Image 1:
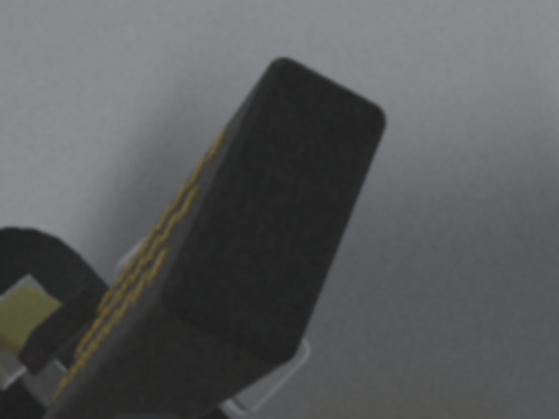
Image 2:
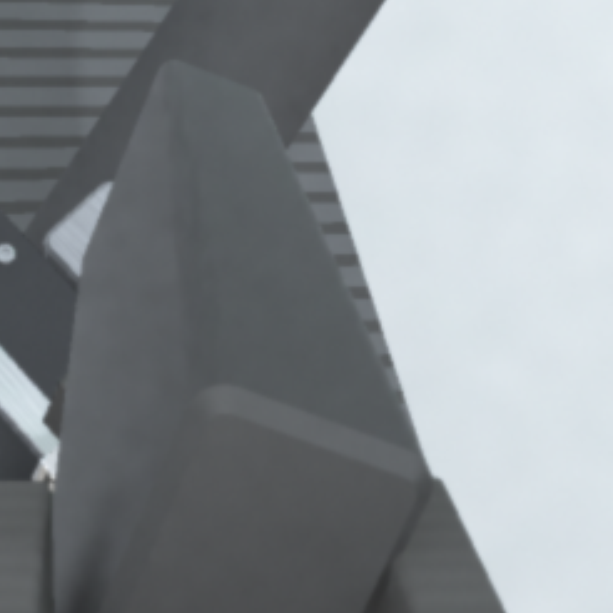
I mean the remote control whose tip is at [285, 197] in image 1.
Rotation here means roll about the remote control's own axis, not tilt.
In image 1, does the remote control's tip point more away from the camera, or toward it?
toward
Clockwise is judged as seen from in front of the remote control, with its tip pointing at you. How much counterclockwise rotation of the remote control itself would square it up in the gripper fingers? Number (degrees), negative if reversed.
-21.9
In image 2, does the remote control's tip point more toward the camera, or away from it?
away
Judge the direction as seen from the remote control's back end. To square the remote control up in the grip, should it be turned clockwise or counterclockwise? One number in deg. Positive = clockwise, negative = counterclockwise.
-21.9
